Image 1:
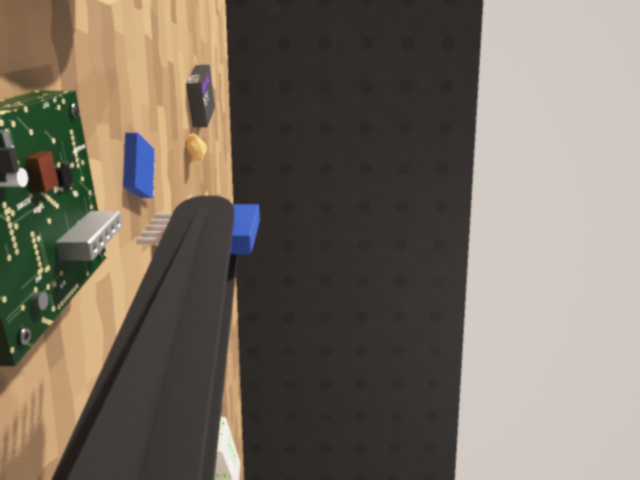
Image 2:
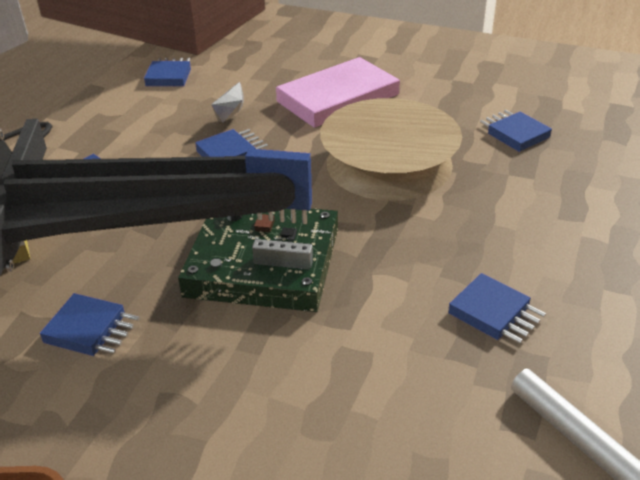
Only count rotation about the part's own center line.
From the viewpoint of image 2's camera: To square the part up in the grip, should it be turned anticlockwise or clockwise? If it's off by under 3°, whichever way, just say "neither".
anticlockwise
